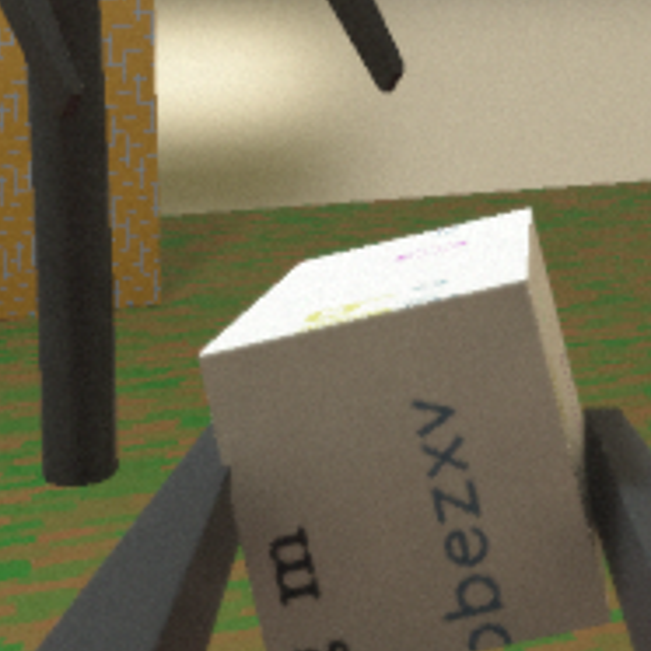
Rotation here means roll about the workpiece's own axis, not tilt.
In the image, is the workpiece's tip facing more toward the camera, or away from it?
away
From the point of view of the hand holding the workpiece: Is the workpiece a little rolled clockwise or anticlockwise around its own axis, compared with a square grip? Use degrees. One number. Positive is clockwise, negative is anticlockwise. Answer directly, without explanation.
-13.9
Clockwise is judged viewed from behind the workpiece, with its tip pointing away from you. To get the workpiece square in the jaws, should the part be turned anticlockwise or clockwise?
clockwise
